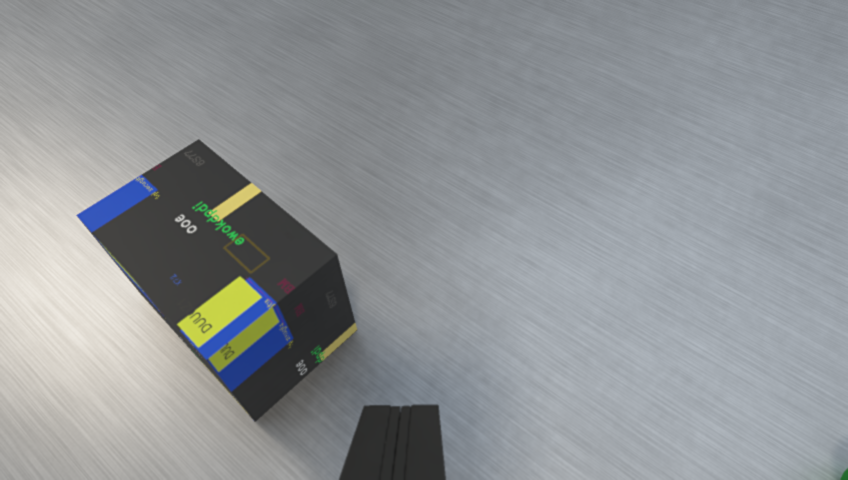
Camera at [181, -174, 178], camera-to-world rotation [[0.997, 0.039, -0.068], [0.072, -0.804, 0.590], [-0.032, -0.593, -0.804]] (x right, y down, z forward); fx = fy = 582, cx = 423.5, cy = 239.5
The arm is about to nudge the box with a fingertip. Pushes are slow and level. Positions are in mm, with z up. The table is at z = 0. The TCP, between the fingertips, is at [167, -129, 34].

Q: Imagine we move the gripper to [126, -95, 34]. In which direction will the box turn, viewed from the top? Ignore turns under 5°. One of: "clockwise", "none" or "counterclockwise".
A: none

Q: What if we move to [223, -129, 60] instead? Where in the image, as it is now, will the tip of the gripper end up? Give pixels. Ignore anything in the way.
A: [667, 414]

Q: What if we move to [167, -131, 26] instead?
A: [403, 457]

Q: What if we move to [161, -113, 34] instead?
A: [384, 378]

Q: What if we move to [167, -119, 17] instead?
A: [409, 425]

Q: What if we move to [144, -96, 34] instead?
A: [331, 316]

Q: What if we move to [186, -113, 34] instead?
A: [481, 380]

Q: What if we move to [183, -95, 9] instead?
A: [468, 358]
